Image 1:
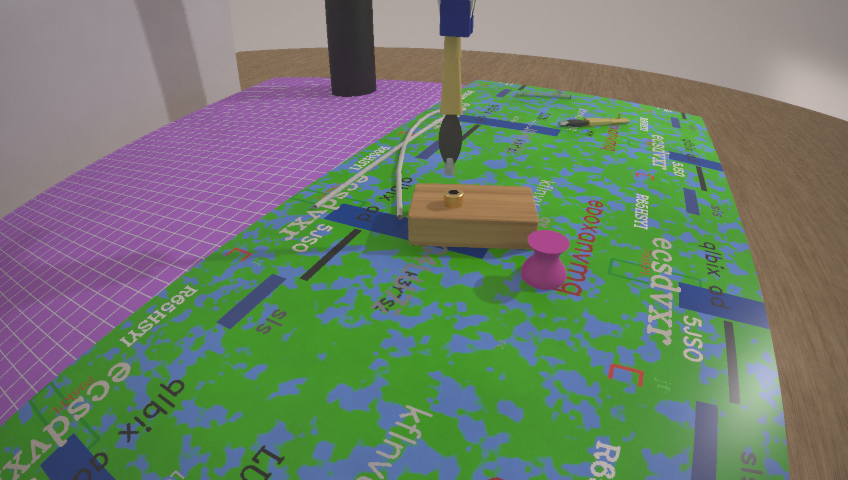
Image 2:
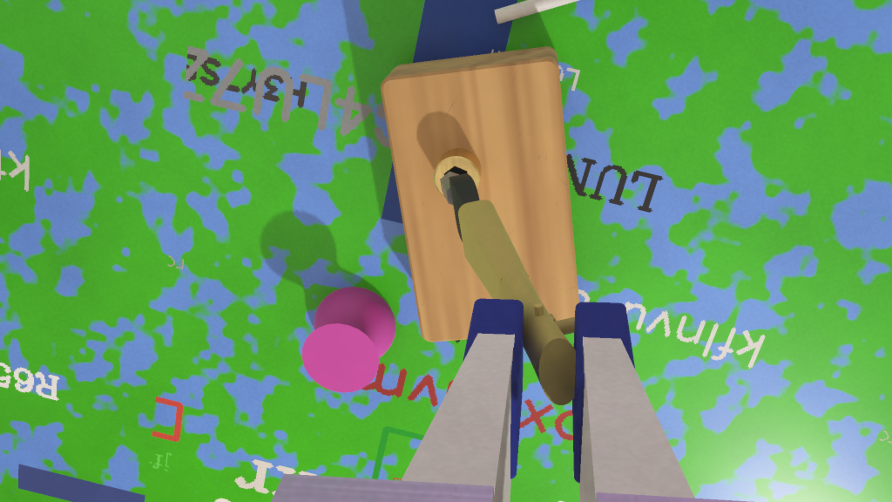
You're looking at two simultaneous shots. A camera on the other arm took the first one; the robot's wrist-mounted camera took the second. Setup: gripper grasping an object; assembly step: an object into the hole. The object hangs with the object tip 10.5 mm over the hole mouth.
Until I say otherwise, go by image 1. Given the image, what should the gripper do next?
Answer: Swing the object's rear end 15° to the near side, pivoting on its tip. Shift the object 2.4 mm right. Then push it straight in.

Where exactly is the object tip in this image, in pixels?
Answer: (449, 174)

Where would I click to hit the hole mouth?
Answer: (453, 192)

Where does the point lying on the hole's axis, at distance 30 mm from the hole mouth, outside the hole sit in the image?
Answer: (454, 141)

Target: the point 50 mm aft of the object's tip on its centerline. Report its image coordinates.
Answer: (451, 81)

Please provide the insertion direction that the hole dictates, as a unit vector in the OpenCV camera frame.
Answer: [0.03, 0.84, 0.54]

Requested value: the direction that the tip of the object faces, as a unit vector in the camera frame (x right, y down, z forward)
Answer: [-0.01, 0.95, 0.30]

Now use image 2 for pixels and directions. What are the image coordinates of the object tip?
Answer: (451, 182)

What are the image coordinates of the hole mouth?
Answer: (456, 178)

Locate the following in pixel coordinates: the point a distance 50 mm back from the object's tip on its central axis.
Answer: (499, 266)

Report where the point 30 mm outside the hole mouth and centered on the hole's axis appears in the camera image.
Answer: (442, 223)

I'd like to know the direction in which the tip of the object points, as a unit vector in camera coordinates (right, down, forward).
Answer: [-0.15, -0.35, 0.92]

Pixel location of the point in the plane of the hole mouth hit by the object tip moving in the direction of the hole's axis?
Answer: (455, 169)

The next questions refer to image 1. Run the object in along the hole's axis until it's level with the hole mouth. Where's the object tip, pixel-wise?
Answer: (449, 191)

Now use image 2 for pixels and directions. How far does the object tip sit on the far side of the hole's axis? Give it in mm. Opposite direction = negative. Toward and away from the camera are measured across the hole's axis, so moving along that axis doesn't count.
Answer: -2.2

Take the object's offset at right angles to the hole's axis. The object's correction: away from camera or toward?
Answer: Away from the camera.
